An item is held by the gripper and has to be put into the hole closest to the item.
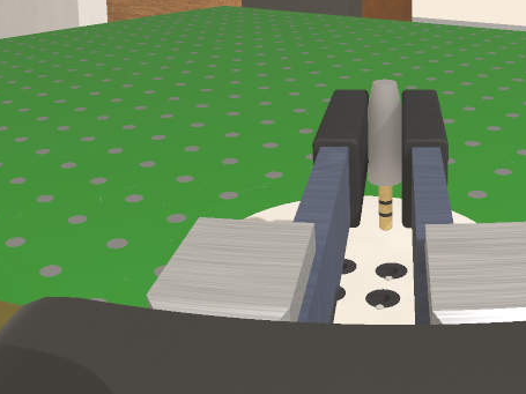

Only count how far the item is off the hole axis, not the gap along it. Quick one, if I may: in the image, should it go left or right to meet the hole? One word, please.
left

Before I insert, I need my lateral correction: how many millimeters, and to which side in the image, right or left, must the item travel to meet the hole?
1.0 mm, left

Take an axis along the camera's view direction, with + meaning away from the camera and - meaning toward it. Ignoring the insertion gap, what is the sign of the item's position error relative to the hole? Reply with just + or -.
-

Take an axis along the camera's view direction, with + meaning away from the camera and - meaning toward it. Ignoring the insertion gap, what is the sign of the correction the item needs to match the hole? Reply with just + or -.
+
